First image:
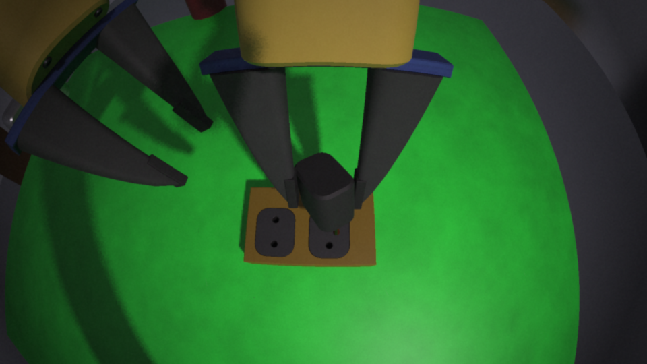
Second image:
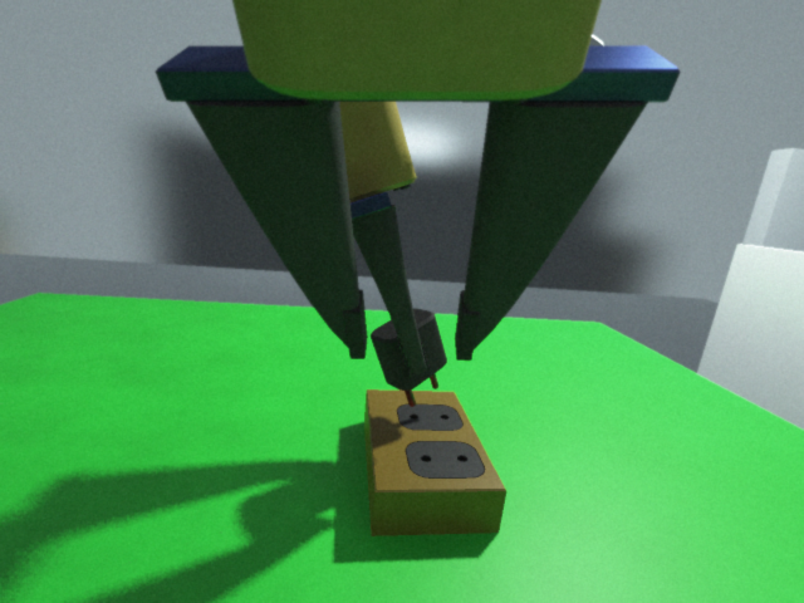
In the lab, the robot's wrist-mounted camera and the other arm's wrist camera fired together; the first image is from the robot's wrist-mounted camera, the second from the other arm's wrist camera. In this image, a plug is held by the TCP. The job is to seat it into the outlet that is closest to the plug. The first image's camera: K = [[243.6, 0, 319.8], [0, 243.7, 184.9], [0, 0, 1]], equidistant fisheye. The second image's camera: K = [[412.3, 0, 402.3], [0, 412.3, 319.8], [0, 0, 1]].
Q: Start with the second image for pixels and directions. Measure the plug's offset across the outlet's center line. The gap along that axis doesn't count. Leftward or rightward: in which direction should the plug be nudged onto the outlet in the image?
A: Rightward

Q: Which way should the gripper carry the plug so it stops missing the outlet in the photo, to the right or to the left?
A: It should carry it to the right.

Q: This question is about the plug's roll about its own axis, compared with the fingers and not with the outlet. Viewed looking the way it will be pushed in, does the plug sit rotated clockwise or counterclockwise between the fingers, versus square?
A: counterclockwise

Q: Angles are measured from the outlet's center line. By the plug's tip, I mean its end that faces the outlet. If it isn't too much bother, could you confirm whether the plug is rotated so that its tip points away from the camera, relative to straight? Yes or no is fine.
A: Yes

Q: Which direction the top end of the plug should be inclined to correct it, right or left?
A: It should be inclined to the right.

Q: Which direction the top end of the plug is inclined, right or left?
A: It is inclined to the left.

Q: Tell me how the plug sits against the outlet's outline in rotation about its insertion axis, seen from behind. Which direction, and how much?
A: Counterclockwise, 31.4 degrees

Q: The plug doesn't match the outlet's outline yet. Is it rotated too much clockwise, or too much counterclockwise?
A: It's rotated too much counterclockwise.

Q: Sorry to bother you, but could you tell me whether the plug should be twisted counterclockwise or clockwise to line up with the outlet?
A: Clockwise
